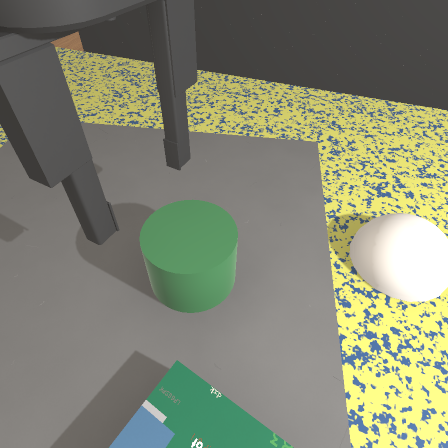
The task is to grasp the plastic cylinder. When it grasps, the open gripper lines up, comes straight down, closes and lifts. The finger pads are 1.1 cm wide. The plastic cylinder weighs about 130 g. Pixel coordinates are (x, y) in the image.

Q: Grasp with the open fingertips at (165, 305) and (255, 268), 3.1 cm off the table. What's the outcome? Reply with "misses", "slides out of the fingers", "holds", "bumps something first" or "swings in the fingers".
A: slides out of the fingers

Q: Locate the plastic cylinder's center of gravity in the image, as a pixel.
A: (191, 255)
